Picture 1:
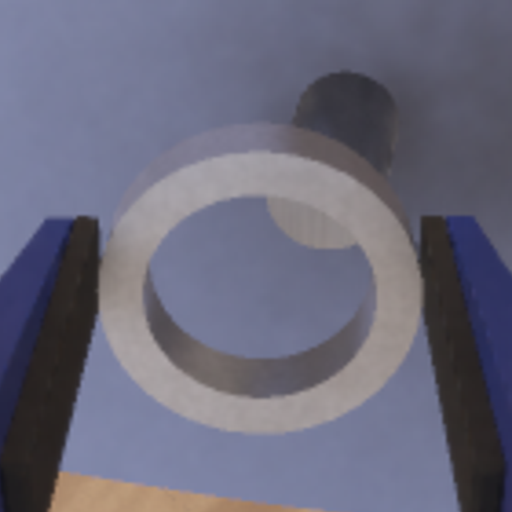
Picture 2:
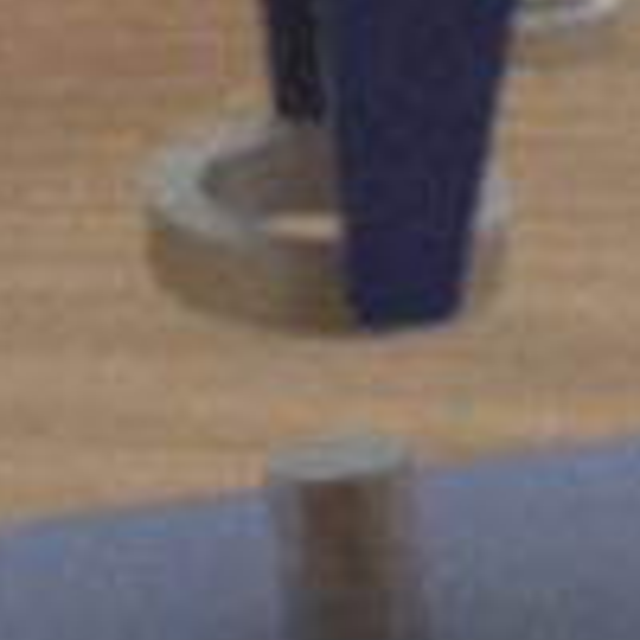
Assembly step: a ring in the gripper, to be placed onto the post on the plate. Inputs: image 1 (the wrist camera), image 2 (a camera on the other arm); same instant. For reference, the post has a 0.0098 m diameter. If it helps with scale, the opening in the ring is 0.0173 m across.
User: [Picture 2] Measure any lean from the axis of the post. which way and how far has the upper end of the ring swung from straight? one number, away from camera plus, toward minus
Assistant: -9°

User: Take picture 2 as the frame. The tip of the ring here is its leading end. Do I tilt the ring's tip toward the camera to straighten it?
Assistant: Yes.

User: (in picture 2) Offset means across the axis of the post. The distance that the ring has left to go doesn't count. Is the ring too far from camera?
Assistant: Yes

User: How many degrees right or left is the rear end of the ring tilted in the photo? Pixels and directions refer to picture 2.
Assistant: 8° right.

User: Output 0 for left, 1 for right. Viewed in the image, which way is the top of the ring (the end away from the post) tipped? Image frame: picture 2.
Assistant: 1
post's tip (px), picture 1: (323, 201)
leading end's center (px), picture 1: (260, 264)
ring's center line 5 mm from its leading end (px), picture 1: (259, 294)
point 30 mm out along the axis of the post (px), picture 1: (255, 428)
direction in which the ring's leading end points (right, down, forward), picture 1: [-0.01, -0.24, 0.97]
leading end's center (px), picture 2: (328, 267)
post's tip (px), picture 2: (337, 455)
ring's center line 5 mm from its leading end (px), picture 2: (329, 199)
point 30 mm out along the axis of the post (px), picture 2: (280, 16)
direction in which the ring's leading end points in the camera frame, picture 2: [-0.12, 0.87, 0.48]
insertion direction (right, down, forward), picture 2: [0.05, 0.93, 0.36]
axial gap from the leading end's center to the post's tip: 12.3 mm
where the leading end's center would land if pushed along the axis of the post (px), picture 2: (350, 440)
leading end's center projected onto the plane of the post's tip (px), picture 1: (288, 184)

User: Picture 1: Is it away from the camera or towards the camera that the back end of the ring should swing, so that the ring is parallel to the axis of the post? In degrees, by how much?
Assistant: 9 deg away

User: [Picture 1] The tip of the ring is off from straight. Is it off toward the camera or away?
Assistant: away
